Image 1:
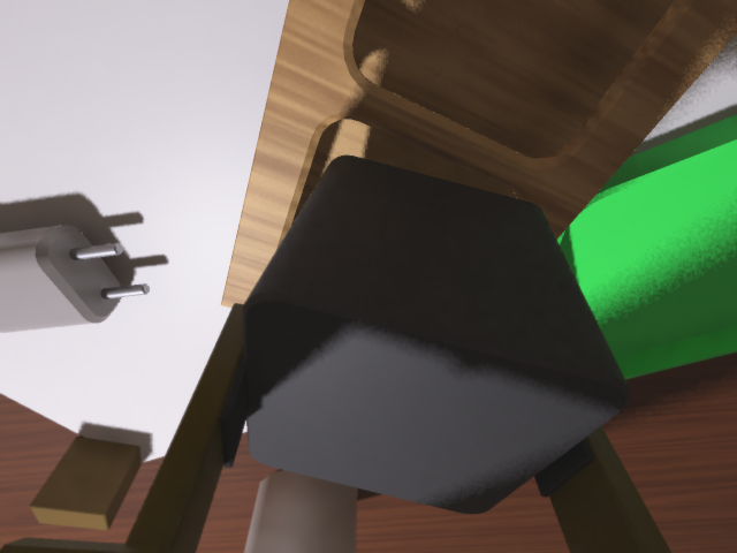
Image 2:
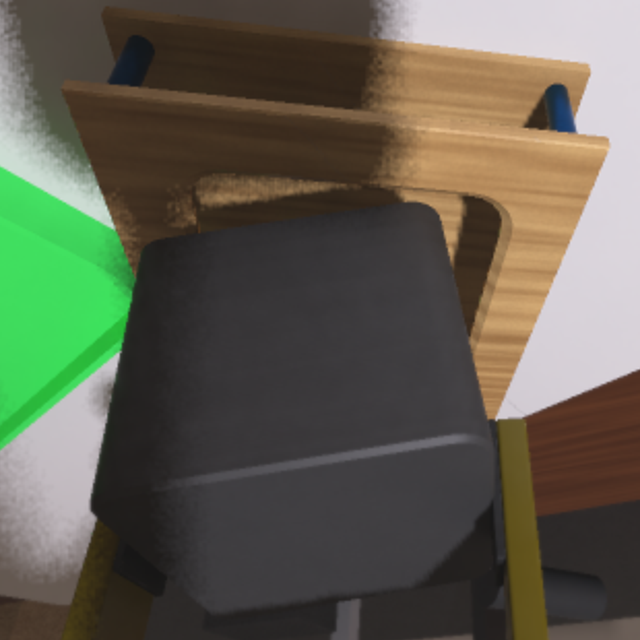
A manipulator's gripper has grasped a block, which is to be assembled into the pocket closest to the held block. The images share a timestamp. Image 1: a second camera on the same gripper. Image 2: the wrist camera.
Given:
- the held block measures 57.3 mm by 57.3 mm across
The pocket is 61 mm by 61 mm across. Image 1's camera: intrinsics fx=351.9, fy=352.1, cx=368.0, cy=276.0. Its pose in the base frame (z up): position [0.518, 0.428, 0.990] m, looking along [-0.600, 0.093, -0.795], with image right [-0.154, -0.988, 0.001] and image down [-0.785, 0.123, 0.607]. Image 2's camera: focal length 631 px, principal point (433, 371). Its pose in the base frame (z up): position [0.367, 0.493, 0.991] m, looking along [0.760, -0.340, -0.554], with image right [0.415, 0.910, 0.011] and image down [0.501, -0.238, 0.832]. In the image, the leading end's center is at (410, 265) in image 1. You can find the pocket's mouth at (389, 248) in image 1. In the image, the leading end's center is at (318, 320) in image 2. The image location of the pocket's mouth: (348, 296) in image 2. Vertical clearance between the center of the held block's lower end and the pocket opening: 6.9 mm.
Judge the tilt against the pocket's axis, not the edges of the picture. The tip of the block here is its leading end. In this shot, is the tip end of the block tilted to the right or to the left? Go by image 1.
It's tilted to the right.

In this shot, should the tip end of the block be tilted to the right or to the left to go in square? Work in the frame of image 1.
It should be tilted to the left.

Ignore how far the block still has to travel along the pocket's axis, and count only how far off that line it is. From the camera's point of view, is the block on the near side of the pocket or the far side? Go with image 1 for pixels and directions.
The far side.

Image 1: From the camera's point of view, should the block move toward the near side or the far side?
Toward the near side.

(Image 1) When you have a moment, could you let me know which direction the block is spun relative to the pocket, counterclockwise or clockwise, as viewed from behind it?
Counterclockwise

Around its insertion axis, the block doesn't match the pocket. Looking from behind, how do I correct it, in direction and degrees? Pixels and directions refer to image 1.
Clockwise by 11.0°
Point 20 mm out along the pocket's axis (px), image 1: (393, 289)
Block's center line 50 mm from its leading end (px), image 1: (396, 424)
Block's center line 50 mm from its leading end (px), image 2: (328, 534)
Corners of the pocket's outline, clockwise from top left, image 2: (180, 174), (510, 204), (459, 377), (228, 363)
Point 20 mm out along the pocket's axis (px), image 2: (342, 369)
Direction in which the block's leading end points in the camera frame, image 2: [-0.14, -0.78, 0.60]
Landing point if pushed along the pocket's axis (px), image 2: (321, 296)
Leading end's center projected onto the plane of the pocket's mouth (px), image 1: (408, 252)
